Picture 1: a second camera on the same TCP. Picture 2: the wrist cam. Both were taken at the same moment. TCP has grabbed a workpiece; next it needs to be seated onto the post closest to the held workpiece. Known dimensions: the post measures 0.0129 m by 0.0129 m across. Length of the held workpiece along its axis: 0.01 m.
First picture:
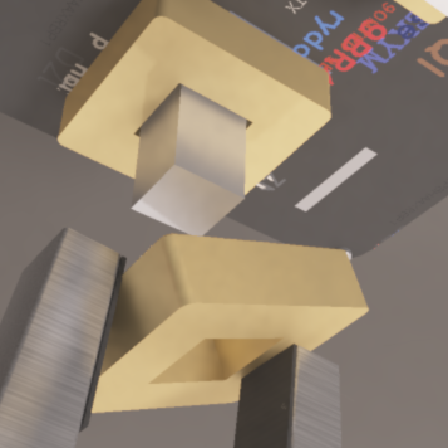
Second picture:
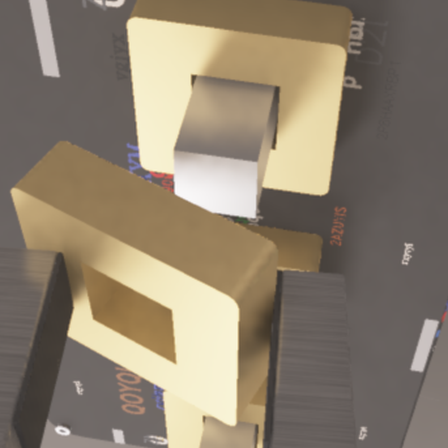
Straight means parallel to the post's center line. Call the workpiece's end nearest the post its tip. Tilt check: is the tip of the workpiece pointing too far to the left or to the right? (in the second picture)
right
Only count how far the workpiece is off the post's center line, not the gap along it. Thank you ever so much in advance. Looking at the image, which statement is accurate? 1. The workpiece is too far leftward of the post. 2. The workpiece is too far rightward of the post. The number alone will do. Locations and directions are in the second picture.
1
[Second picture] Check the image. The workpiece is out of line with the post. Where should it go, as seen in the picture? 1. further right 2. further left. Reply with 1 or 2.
1
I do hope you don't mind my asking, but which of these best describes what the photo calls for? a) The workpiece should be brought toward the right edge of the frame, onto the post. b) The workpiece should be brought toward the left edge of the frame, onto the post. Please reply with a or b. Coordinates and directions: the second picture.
a
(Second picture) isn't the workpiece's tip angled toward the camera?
yes
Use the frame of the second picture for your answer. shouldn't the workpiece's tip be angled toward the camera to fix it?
no
